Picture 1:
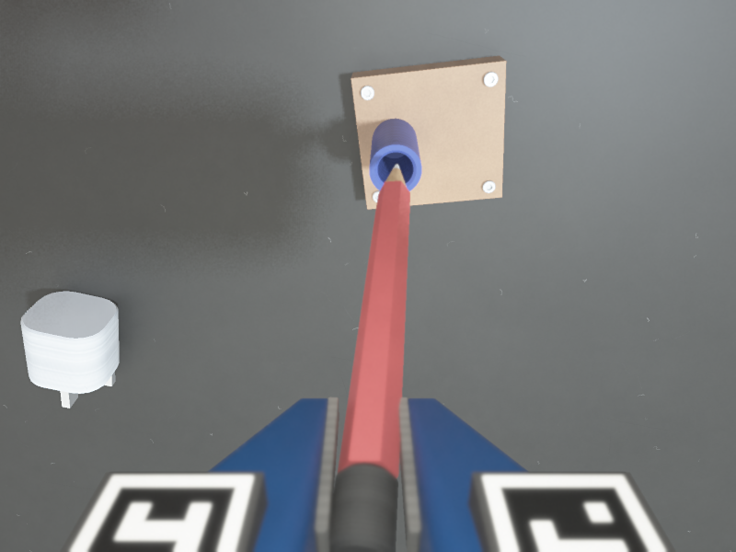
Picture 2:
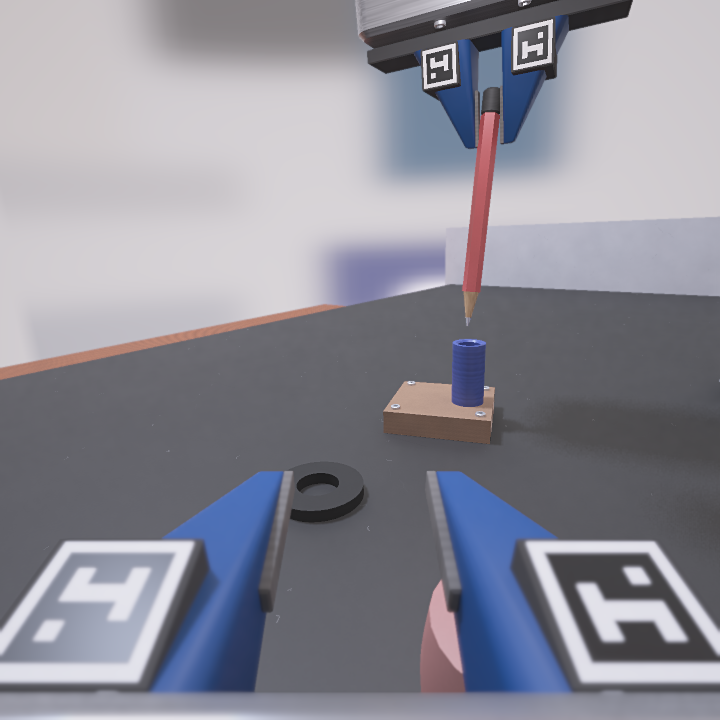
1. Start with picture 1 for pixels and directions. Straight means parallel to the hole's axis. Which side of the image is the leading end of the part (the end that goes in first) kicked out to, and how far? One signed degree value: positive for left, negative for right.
-4°
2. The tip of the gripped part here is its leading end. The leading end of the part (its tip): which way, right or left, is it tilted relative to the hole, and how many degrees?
Right, 4°
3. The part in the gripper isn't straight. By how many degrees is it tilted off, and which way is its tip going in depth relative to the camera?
7°, tip toward the camera
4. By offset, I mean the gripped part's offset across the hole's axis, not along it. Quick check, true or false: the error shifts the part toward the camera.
True
